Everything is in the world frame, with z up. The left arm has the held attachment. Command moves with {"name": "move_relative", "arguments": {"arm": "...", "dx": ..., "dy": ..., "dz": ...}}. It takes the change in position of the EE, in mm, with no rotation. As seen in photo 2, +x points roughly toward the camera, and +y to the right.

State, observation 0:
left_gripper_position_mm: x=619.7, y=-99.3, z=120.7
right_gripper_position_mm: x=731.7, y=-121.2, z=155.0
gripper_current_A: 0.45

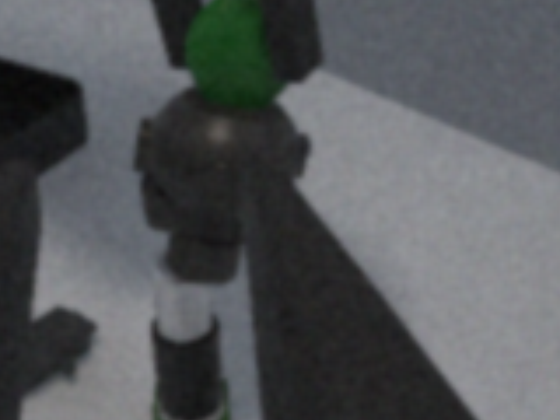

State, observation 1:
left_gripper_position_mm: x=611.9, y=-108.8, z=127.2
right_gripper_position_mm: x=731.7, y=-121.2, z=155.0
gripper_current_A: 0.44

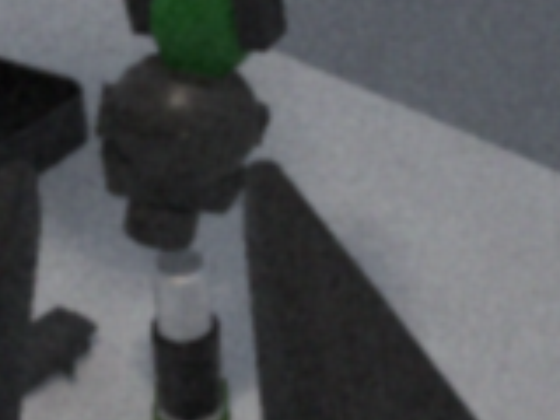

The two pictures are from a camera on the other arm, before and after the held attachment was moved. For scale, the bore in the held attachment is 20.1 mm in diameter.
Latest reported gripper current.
0.44 A
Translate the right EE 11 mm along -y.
{"name": "move_relative", "arguments": {"arm": "right", "dx": 0.0, "dy": -11.0, "dz": 0.0}}
